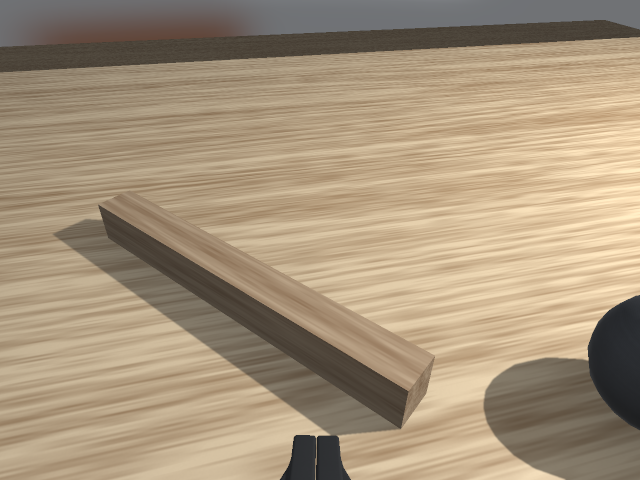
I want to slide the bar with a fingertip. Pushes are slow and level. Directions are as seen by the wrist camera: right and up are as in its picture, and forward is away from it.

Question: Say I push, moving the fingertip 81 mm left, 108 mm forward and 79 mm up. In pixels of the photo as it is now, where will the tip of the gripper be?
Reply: (174, 239)

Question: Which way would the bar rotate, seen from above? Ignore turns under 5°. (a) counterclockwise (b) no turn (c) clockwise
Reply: c
